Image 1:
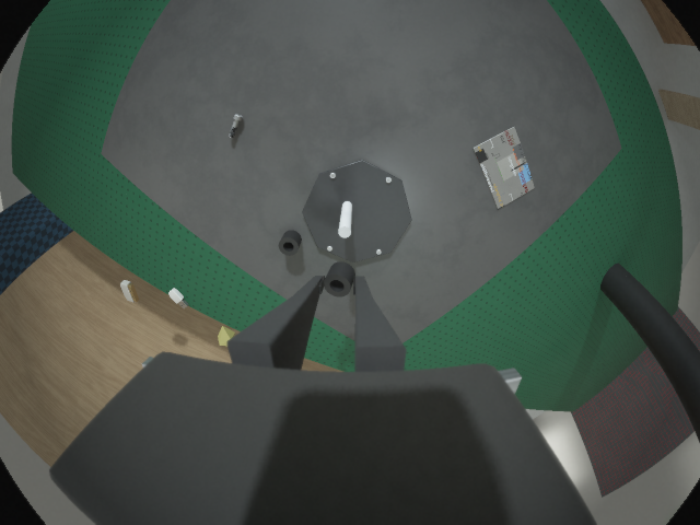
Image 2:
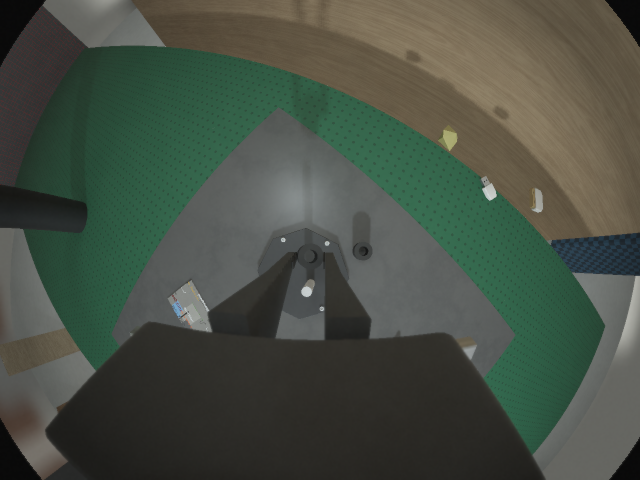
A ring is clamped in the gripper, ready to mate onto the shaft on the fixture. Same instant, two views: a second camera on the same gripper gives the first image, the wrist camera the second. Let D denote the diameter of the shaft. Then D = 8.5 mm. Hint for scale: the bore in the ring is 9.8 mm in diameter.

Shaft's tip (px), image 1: [344, 232]
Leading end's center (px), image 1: [342, 272]
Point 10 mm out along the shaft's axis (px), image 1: [344, 239]
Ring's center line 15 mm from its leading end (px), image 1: [337, 285]
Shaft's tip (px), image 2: [306, 291]
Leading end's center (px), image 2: [308, 256]
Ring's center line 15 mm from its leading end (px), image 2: [310, 256]
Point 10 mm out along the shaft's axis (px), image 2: [305, 293]
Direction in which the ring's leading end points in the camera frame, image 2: [-0.19, 0.04, 0.98]
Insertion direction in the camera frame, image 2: [0.00, 0.05, 1.00]
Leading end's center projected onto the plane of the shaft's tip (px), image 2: [308, 255]
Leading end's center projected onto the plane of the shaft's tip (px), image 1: [342, 268]
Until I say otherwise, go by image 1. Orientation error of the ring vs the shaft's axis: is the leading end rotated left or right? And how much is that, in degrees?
Right, 10.8°
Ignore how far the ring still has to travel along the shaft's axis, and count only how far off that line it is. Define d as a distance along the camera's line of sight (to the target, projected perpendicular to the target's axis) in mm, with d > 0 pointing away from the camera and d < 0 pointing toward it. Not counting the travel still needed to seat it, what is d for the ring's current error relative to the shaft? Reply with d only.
29.4
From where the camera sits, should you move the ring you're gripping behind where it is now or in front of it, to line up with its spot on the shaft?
In front
